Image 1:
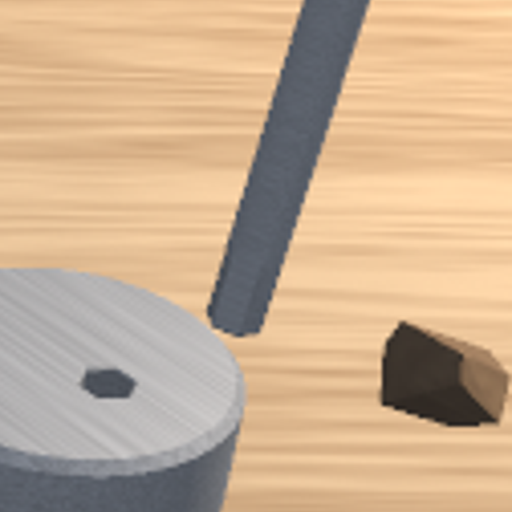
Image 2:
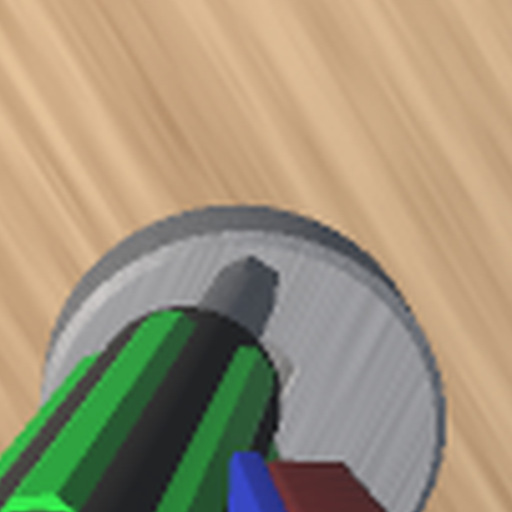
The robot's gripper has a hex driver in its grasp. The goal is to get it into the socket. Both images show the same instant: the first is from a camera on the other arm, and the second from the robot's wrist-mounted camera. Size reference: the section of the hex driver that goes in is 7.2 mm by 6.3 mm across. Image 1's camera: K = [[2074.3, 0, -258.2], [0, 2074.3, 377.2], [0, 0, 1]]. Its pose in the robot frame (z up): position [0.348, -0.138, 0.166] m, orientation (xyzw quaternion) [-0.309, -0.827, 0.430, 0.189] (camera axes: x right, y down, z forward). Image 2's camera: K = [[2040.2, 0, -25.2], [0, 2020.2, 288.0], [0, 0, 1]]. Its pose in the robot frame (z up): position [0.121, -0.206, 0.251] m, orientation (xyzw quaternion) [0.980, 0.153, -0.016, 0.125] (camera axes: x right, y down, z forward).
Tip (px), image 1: (232, 325)
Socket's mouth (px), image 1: (106, 382)
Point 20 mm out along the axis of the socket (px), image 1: (130, 249)
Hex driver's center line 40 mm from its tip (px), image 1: (329, 21)
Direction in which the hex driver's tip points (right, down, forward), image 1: [-0.18, 0.87, 0.46]
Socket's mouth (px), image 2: (263, 372)
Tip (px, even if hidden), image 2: (249, 285)
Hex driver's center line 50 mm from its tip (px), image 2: (194, 384)
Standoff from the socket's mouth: 12.2 mm
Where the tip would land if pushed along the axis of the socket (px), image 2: (242, 260)
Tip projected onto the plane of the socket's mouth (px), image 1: (215, 406)
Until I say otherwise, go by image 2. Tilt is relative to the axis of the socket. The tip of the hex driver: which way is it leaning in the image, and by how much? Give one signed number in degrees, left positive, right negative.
-8°
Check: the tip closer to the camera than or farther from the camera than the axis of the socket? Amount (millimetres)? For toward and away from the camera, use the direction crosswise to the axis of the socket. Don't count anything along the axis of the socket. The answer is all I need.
Closer, 14.0 mm
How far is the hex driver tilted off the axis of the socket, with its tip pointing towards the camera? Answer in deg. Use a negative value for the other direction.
-6
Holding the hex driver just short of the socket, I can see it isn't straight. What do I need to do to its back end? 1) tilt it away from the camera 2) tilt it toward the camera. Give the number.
1
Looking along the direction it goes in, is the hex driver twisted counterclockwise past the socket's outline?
Yes.
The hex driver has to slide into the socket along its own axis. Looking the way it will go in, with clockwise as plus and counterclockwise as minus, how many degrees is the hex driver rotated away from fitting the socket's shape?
-22°
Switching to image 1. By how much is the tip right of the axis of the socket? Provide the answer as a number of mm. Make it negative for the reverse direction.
14.0
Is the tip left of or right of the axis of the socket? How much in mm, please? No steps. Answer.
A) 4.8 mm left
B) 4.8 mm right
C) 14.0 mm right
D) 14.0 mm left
C
